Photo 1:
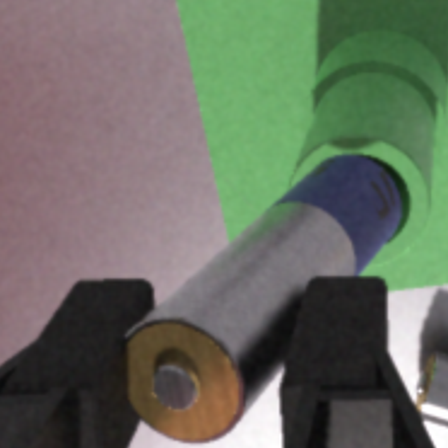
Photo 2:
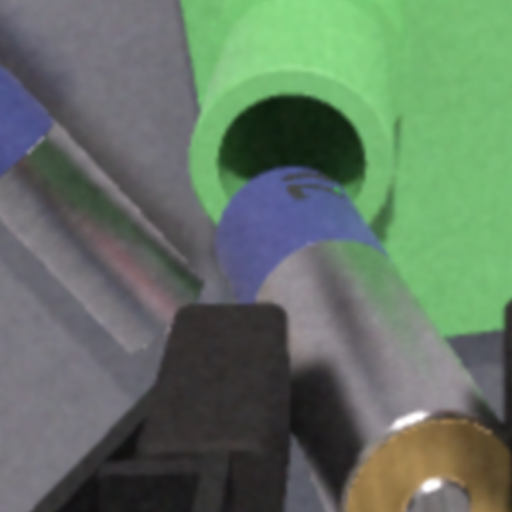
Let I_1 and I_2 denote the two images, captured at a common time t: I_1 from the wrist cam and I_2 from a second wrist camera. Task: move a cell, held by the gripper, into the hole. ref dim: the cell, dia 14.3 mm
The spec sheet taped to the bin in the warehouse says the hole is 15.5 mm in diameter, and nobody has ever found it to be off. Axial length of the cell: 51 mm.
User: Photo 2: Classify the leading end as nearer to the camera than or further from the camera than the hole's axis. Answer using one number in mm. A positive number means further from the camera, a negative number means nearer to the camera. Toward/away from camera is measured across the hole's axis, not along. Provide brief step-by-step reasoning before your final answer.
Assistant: Photo 2: leading end at (286, 234), hole at (291, 164)
Photo 1: leading end at (353, 201), hole at (358, 203)
Let g be the gap along the axis, d the offset away from photo 2's camera, and s the offset to the right in photo 2
s ≈ 0.5 mm
In photo 2 it looks 6.9 mm out along the axis: 0.35 g + 0.94 d = 6.9
In photo 1 it looks 0.0 mm out along the axis: 0.39 g - 0.92 d + 0.05 s = 0.0
Solving: g = 9.2 mm, d = 3.9 mm
So: 3.9

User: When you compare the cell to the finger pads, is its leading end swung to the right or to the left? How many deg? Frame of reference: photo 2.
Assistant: 15° left

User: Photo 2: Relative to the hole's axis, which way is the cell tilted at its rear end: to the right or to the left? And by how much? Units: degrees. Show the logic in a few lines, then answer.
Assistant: Leading end at (286, 234)
30 mm back along its center line: (363, 373)
If it were straight, that would be at (265, 376)
The difference has a component of 96.4 px to the right
At about 12.21 px/mm, that's 96.4 / 12.21 = 7.9 mm
Its rear end leans asin(7.9 / 30) = 15° that way, so its leading end points to the left
So: 15° right

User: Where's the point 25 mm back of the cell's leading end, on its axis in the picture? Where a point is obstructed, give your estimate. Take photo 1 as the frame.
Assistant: (280, 277)

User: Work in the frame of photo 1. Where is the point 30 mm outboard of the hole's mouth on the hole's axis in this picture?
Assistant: (338, 297)

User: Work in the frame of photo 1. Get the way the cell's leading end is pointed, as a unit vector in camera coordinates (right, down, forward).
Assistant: [0.25, -0.29, 0.92]

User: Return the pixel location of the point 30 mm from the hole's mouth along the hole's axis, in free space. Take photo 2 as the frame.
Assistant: (273, 284)

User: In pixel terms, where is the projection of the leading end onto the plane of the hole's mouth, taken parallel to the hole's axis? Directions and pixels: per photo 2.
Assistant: (291, 200)

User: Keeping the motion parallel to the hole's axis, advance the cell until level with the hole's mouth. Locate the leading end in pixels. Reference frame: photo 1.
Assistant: (358, 177)

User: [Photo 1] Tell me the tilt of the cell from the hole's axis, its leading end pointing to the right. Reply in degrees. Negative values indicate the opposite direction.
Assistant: 15

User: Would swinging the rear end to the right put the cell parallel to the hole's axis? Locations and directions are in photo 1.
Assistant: yes

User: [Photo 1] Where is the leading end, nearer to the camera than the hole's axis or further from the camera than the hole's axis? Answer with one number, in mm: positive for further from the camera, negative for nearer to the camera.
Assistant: -3.9
